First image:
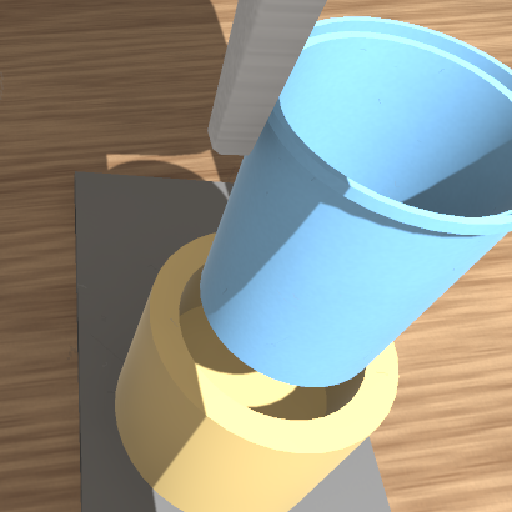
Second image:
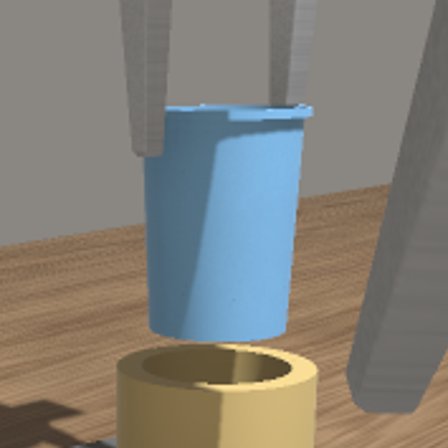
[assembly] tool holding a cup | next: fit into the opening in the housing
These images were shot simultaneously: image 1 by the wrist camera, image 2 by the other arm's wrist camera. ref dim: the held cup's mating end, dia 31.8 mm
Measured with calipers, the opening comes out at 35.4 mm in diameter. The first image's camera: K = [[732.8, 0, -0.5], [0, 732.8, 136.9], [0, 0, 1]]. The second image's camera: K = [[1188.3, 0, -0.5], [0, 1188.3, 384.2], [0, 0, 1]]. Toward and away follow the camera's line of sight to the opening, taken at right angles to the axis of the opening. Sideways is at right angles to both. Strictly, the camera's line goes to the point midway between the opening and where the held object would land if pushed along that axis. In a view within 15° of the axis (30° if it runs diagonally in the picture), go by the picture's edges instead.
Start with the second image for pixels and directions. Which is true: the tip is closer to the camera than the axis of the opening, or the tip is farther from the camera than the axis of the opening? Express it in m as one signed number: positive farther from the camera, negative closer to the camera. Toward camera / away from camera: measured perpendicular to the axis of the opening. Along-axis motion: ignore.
0.0000
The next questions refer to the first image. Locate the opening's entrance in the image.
(271, 329)
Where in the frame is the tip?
(287, 304)
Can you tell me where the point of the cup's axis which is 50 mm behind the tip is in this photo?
(411, 108)
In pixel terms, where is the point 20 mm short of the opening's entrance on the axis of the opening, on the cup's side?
(307, 271)
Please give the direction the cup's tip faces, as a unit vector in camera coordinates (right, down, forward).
[-0.05, 0.69, 0.72]
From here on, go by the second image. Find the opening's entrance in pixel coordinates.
(215, 365)
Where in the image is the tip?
(216, 327)
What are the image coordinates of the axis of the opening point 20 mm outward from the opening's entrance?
(217, 282)
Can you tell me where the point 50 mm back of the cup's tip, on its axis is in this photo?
(222, 109)
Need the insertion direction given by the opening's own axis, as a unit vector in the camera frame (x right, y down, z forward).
[0.02, 0.97, 0.25]
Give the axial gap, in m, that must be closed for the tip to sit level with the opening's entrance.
0.0092 m
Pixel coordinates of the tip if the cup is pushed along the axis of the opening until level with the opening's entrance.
(215, 365)
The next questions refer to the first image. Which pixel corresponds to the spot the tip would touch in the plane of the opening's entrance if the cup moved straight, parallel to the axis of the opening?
(271, 329)
